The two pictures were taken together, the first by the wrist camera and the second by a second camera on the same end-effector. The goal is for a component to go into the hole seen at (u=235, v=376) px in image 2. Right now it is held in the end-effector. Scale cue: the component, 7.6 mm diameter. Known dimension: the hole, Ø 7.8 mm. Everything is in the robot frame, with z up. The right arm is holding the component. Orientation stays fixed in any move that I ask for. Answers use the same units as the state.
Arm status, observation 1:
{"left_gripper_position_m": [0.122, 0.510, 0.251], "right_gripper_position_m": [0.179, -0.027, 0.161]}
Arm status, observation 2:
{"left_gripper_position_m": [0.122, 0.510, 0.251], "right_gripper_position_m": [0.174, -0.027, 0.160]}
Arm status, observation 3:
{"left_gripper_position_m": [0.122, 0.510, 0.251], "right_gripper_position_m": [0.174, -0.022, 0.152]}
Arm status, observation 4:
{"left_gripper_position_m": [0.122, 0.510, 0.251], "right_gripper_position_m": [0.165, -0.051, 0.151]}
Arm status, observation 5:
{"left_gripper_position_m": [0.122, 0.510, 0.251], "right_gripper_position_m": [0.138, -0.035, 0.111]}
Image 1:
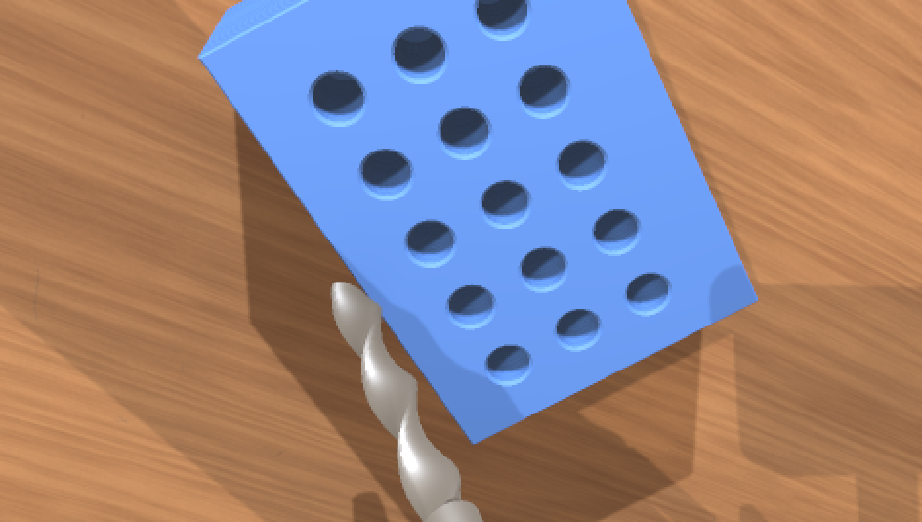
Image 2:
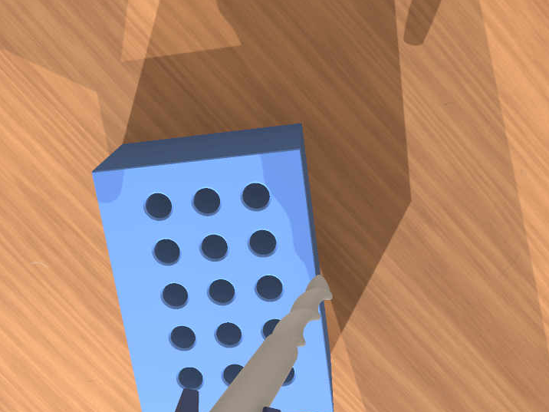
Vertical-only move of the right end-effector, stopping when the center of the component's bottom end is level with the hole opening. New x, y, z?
[0.138, -0.035, 0.109]
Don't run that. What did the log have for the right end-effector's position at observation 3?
[0.174, -0.022, 0.152]
